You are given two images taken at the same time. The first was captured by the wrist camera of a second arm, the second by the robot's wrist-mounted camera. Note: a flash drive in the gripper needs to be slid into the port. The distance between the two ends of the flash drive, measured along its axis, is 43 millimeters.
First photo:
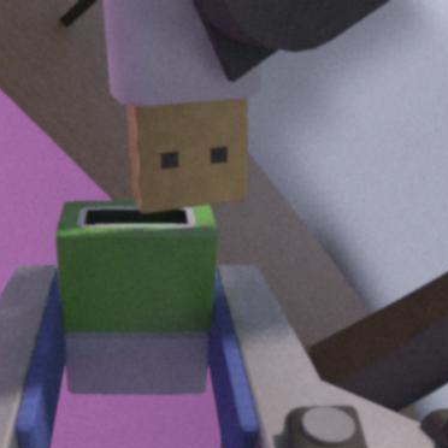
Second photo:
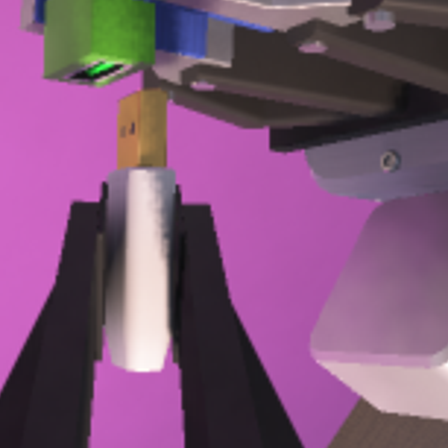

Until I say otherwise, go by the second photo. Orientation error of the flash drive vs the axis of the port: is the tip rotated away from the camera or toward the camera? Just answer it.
toward

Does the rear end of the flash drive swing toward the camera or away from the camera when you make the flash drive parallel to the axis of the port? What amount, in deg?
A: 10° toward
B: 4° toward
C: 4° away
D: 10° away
B

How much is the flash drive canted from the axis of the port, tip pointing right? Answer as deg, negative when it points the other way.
0

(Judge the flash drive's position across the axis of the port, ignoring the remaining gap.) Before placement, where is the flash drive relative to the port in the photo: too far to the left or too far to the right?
It's too far to the right.

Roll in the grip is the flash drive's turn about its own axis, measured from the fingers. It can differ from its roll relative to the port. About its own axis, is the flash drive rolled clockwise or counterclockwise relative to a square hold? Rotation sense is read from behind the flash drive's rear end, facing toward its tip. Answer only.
clockwise

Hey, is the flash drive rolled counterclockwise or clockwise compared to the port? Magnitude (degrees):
counterclockwise, 12°

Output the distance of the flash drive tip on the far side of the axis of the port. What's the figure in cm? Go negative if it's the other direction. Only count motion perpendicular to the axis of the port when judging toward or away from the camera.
-0.3

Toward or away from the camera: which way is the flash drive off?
Toward the camera
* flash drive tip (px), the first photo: (189, 199)
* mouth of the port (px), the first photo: (136, 216)
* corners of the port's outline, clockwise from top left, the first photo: (86, 209), (185, 209), (189, 225), (83, 225)
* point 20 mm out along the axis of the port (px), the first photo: (135, 51)
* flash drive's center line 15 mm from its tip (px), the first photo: (185, 65)
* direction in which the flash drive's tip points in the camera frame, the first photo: [0.07, 0.83, 0.55]
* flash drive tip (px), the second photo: (142, 95)
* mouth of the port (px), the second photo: (96, 71)
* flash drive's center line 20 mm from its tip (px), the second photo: (139, 221)
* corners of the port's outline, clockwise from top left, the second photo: (66, 77), (101, 61), (128, 65), (92, 81)
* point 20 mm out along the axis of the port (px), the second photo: (93, 194)
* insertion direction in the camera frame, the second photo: [0.02, -1.00, 0.08]
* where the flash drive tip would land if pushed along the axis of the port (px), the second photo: (142, 68)
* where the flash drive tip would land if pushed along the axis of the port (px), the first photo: (188, 234)

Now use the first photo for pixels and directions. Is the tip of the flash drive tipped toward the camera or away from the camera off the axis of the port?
away

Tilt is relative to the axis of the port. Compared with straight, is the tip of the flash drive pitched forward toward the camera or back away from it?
The tip is pitched back away from the camera.
